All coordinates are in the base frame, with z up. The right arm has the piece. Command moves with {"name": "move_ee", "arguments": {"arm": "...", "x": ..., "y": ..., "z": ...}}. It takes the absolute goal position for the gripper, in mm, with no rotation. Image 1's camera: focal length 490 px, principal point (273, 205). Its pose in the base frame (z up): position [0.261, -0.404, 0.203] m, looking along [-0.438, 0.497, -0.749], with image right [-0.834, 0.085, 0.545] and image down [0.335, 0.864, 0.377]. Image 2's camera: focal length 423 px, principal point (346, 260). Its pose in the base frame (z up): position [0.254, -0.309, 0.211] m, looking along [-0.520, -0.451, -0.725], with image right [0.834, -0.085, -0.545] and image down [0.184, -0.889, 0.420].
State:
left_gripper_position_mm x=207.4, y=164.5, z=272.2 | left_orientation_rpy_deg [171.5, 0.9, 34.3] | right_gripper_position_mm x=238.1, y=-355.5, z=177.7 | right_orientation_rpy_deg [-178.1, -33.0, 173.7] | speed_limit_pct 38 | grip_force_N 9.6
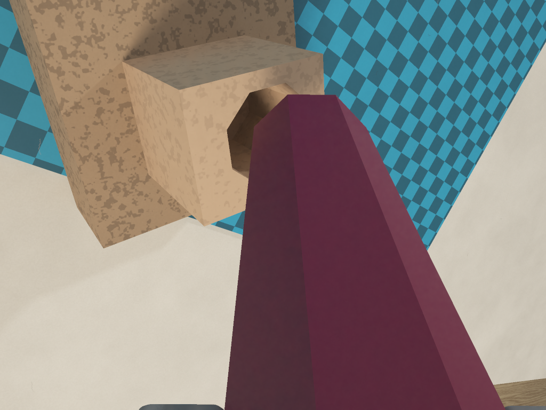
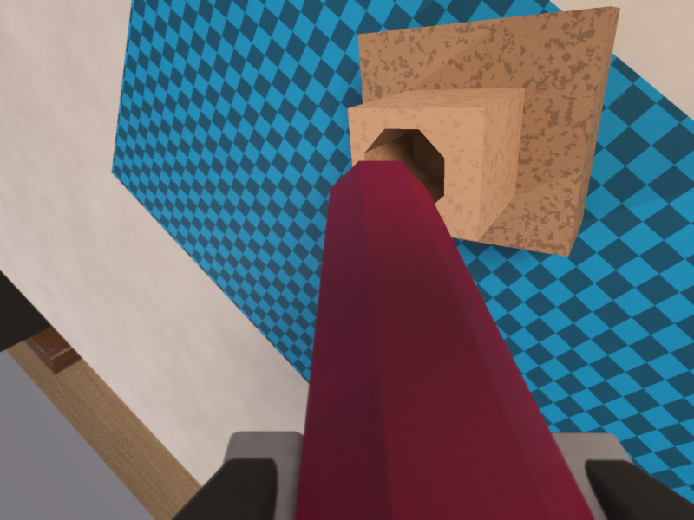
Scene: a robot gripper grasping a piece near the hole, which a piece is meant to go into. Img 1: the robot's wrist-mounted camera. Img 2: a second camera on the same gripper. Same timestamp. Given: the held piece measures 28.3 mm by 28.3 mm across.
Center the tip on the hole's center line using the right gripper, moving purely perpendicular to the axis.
{"name": "move_ee", "arguments": {"arm": "right", "x": 235.6, "y": -351.7, "z": 177.7}}
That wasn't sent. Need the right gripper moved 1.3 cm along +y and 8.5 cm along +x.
{"name": "move_ee", "arguments": {"arm": "right", "x": 323.1, "y": -342.5, "z": 177.7}}
